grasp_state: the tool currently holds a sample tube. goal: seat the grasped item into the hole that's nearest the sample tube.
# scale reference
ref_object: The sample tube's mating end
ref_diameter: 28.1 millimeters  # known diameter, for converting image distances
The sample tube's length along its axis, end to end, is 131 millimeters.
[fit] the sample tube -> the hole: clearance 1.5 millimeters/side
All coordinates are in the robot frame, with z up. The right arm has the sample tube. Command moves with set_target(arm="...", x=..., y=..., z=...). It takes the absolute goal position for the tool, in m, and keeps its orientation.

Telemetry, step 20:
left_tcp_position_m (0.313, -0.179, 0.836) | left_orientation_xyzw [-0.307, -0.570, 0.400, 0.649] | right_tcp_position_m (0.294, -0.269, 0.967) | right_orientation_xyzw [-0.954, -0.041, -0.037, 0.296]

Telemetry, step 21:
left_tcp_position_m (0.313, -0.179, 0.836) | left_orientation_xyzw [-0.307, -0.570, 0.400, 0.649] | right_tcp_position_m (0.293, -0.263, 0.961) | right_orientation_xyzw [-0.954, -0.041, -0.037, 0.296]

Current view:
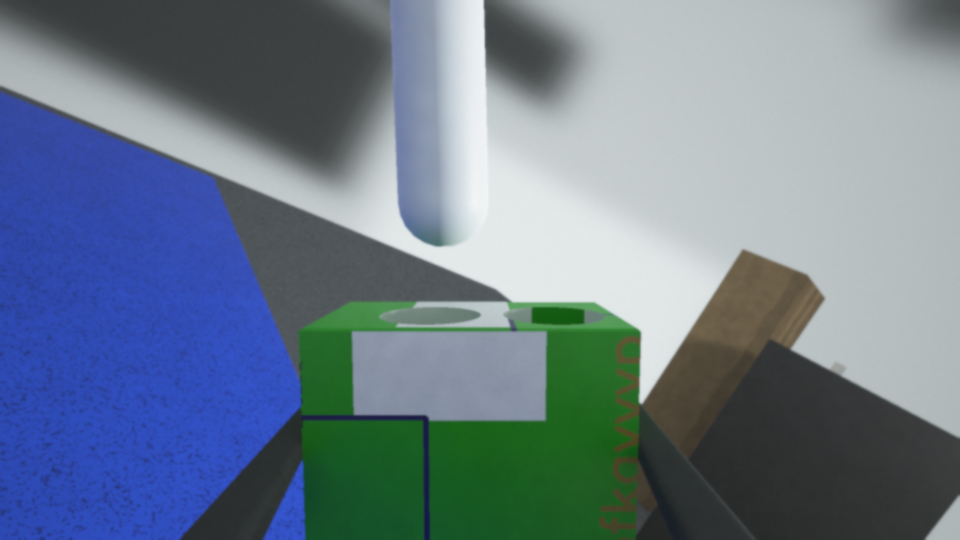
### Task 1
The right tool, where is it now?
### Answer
(0.293, -0.263, 0.961)
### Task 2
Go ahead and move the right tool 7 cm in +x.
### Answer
set_target(arm="right", x=0.363, y=-0.263, z=0.961)
